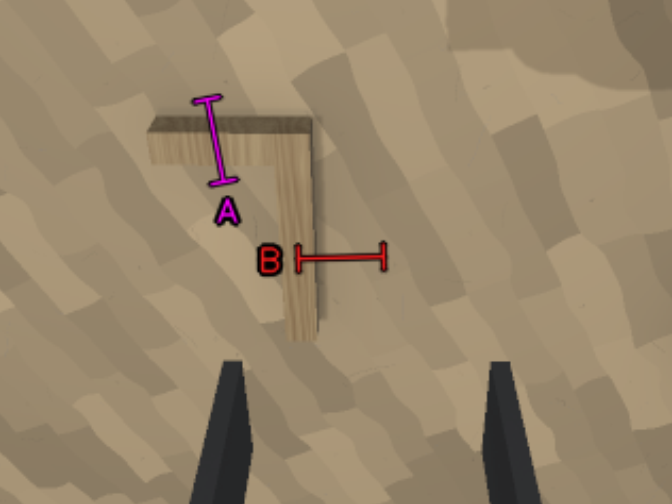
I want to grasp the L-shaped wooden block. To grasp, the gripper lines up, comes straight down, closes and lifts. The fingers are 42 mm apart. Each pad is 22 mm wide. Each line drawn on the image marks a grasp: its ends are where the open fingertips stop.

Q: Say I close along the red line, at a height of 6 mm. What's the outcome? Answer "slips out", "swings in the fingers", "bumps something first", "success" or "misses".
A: bumps something first
